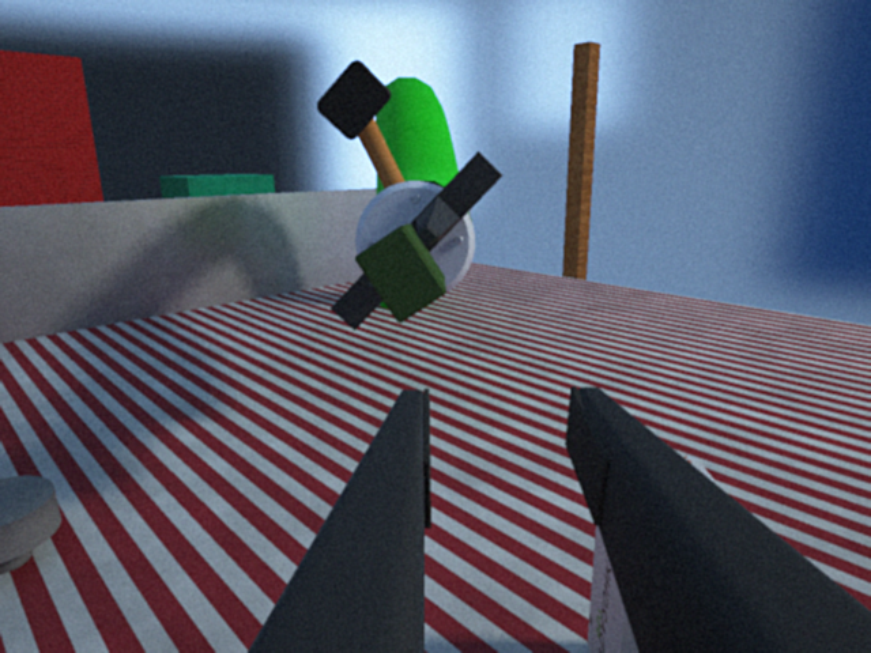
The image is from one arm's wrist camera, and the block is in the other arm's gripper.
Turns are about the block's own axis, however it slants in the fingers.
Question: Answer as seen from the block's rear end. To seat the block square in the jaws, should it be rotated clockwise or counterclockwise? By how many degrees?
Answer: 13 degrees clockwise

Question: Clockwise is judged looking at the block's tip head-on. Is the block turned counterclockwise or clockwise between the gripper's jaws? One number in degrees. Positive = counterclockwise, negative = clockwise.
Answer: -13

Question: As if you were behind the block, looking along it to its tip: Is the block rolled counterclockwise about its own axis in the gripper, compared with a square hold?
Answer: yes

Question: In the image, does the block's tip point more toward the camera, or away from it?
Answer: toward

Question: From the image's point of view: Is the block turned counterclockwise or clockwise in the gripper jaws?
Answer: clockwise
